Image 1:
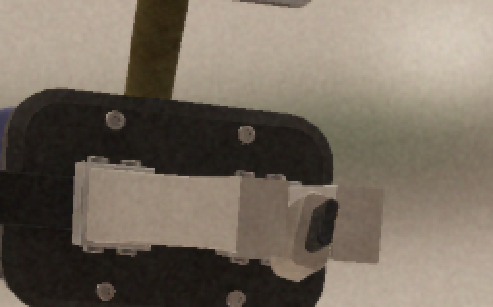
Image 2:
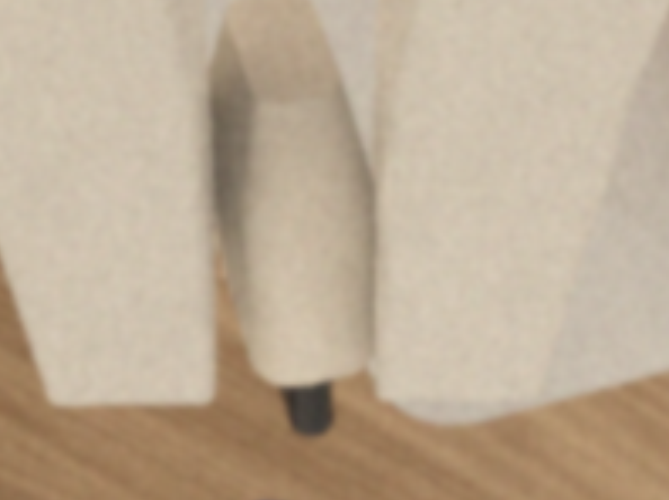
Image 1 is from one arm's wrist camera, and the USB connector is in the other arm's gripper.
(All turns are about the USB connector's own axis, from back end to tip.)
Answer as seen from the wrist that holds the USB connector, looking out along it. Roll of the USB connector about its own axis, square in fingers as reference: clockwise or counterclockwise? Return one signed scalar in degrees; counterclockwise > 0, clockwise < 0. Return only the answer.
13
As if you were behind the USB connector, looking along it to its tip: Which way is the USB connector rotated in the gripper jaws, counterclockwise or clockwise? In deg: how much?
13 deg counterclockwise
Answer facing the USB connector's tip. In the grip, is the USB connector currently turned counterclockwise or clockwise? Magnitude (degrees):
13 deg clockwise
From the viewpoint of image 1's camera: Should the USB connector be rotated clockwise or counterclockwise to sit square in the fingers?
Counterclockwise
